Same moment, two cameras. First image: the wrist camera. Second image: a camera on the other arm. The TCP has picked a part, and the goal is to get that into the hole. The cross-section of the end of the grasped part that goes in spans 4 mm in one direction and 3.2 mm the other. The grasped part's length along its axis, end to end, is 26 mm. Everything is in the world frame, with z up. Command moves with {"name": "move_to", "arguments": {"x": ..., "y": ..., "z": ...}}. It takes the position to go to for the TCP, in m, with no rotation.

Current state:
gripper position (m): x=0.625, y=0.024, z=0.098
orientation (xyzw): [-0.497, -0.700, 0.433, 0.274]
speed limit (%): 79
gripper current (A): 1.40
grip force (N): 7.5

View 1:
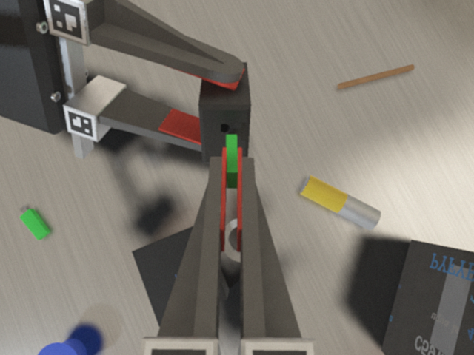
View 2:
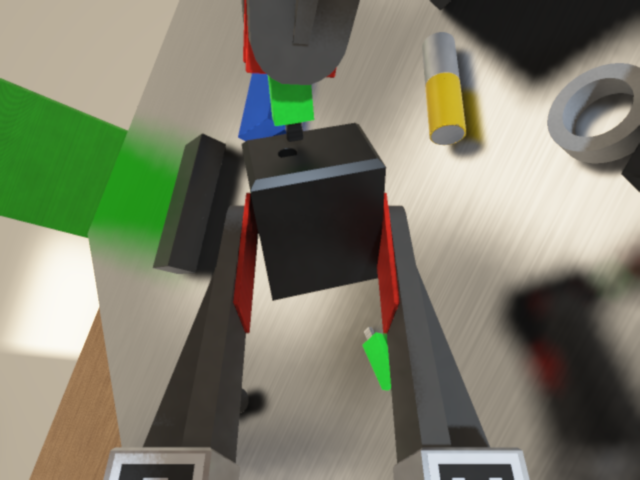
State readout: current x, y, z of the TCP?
x=0.625, y=0.024, z=0.098

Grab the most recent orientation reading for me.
[-0.497, -0.700, 0.433, 0.274]
